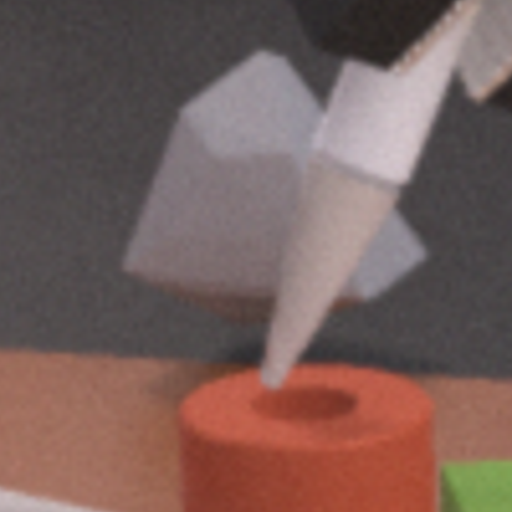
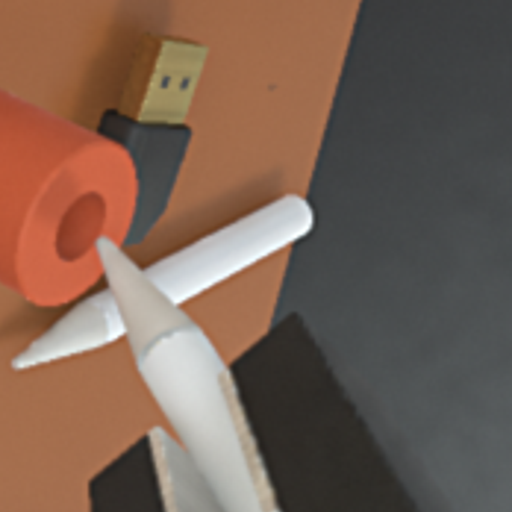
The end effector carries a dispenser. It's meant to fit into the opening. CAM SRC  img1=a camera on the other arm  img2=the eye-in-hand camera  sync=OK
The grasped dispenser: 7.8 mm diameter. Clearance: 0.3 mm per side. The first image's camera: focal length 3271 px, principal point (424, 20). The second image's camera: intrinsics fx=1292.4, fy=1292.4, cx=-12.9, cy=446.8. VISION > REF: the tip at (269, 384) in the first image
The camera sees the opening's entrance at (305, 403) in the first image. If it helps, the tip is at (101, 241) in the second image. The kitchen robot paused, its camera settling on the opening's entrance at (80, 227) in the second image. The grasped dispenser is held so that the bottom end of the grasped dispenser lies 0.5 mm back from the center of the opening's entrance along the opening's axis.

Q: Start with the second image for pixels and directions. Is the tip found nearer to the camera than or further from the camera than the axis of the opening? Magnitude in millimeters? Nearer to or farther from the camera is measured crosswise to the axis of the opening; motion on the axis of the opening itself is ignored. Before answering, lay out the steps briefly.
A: The second image: tip at (101, 241), opening at (80, 227)
The first image: tip at (269, 384), opening at (305, 403)
Let g be the gap along the axis, d the offset away from the second image's camera, and s the offset downward in the second image
s ≈ 0.3 mm
In the second image it looks 2.9 mm out along the axis: 0.84 g + 0.55 d = 2.9
In the first image it looks -2.8 mm across the axis (right is positive): -0.67 d + 0.75 s = -2.8
Solving: g = 0.5 mm, d = 4.5 mm
=> 4.5 mm further

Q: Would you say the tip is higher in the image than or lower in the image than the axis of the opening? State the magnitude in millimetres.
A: 0.3 mm lower

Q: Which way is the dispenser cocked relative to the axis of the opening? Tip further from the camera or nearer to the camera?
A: Further
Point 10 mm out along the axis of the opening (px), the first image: (301, 278)
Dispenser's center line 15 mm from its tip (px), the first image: (341, 207)
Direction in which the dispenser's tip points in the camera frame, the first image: [-0.38, 0.92, 0.05]
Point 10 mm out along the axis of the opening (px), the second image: (149, 263)
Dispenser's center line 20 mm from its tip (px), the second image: (180, 366)
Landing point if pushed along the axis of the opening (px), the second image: (98, 239)
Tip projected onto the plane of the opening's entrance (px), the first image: (269, 390)
